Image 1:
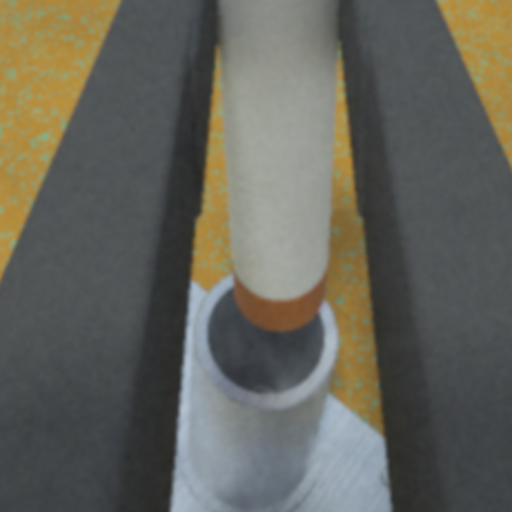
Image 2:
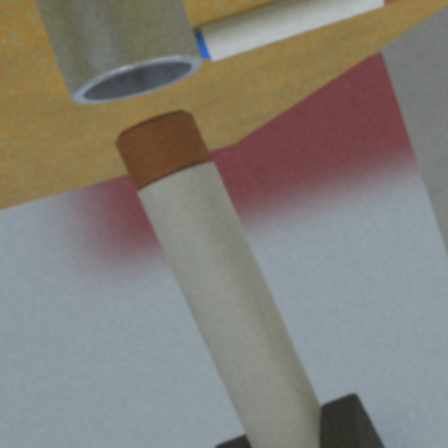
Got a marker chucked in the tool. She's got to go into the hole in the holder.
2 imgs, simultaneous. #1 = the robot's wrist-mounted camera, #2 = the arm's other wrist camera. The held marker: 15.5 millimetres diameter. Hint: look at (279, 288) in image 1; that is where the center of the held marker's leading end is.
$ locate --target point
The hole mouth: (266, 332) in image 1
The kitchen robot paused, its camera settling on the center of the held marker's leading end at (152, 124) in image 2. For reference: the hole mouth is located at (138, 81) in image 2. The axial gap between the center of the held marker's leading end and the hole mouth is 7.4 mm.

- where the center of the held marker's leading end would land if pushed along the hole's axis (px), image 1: (276, 310)
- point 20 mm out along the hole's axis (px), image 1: (275, 271)

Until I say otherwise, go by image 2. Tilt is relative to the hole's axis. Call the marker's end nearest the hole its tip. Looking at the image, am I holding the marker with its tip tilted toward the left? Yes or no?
Yes

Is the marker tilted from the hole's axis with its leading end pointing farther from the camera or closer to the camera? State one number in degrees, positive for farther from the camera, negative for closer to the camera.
1

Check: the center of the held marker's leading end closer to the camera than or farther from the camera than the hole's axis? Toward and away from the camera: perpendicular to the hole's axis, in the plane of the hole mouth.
farther

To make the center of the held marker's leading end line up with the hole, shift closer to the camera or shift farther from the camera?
closer
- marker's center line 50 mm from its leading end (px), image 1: (278, 102)
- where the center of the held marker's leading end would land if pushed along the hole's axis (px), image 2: (138, 86)
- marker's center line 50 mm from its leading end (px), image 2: (257, 361)
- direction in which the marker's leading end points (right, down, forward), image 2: [-0.39, -0.92, -0.08]
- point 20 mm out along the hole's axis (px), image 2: (175, 185)

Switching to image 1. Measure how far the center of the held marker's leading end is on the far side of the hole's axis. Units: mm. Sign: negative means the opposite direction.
4.2

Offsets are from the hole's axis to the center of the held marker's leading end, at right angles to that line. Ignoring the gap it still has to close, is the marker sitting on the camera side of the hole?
No
